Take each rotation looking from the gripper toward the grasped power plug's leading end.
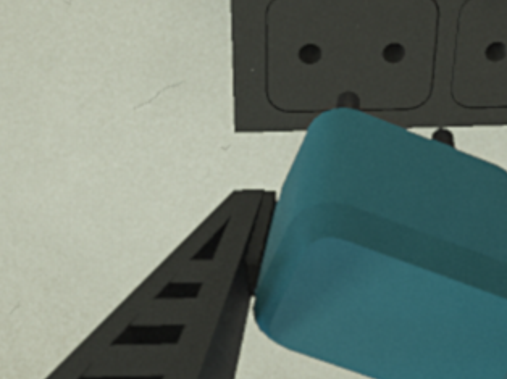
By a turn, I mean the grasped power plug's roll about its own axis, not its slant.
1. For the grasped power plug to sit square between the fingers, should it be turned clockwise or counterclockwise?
counterclockwise
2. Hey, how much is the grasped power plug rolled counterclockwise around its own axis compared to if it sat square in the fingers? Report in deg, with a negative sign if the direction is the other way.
-25
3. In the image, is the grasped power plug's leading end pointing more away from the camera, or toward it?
away
